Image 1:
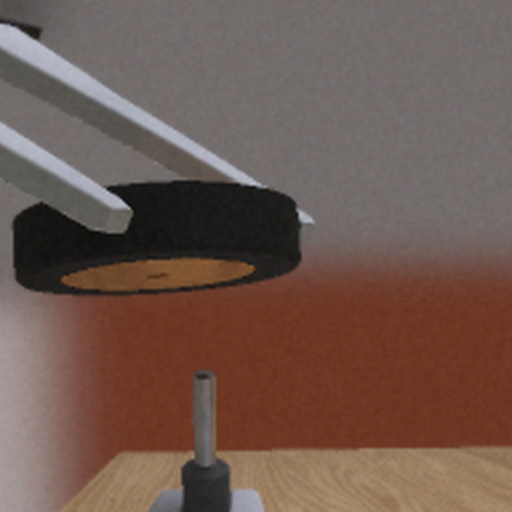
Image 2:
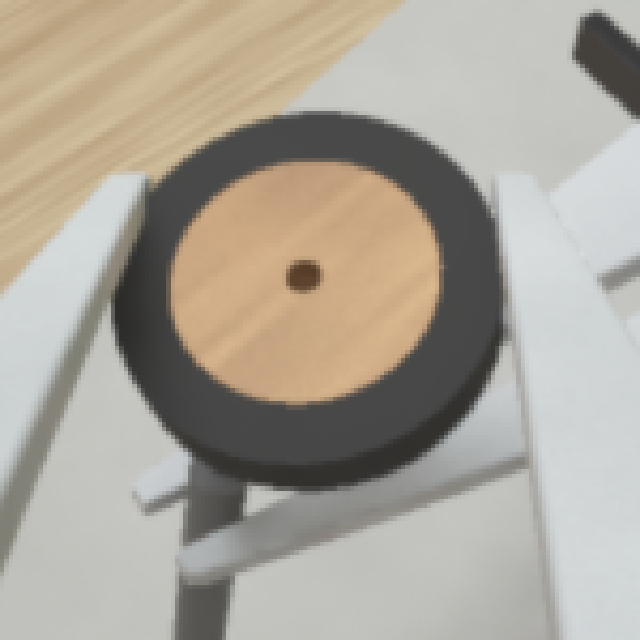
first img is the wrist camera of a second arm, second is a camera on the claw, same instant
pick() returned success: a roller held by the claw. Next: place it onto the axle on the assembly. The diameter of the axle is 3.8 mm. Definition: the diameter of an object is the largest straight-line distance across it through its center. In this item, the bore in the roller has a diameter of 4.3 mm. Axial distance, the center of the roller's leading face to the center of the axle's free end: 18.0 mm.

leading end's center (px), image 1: (158, 276)
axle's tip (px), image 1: (204, 371)
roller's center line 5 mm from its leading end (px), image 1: (156, 245)
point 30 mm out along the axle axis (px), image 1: (202, 195)
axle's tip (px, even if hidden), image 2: (230, 387)
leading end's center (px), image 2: (315, 314)
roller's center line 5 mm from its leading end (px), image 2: (309, 295)
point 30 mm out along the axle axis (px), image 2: (254, 221)
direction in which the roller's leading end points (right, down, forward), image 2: [0.09, 0.55, 0.83]
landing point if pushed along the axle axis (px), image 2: (297, 408)
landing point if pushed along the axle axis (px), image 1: (161, 383)
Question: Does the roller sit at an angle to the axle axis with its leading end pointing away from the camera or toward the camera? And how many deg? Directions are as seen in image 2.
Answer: away, 17 deg
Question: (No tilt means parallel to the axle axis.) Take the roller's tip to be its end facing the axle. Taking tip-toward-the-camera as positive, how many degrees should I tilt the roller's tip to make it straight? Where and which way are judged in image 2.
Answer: 17 degrees
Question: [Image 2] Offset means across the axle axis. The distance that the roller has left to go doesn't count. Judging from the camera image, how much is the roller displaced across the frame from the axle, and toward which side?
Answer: 9 mm toward the right
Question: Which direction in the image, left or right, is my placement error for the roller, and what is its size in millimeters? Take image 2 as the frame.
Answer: Right, 9 mm
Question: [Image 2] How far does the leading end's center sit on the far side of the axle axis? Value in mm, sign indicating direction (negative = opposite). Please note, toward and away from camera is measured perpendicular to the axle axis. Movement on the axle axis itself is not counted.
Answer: -2
